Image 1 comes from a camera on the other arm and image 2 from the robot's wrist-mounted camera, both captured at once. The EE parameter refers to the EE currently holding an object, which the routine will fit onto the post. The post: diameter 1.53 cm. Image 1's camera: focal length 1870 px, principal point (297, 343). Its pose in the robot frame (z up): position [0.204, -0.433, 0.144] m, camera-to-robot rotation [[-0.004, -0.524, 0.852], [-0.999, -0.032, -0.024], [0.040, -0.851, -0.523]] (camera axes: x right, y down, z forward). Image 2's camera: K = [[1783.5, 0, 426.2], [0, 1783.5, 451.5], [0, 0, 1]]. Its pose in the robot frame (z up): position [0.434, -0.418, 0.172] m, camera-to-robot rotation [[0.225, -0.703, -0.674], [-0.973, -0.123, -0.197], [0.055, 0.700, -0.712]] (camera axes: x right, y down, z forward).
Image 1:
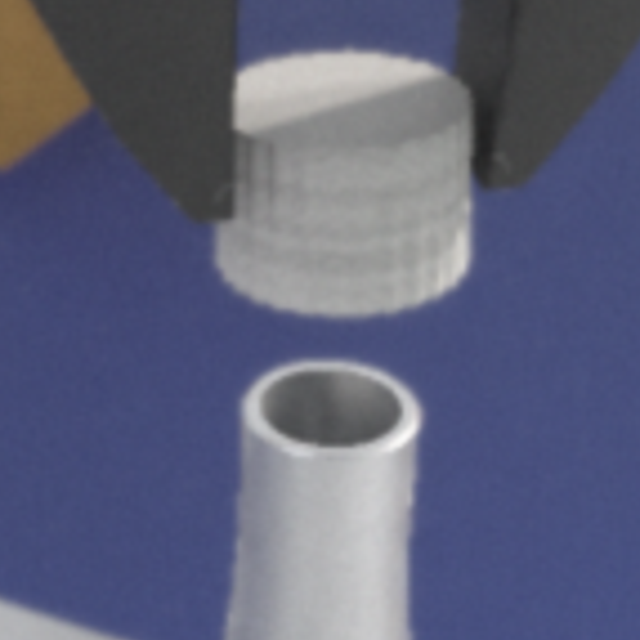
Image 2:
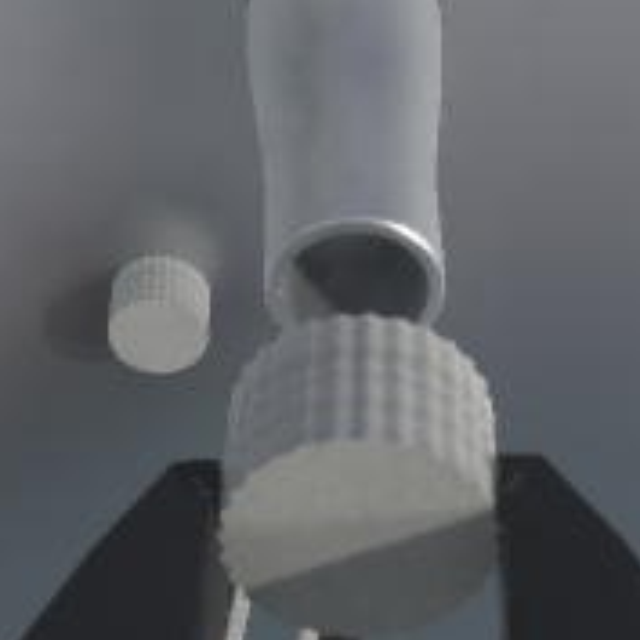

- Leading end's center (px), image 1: (341, 257)
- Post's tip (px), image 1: (331, 406)
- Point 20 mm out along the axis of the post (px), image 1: (343, 202)
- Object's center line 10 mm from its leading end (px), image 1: (342, 145)
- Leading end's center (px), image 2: (361, 417)
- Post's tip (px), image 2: (355, 292)
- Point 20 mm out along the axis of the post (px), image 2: (362, 458)
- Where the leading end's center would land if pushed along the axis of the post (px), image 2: (356, 295)
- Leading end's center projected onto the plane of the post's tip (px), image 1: (332, 409)
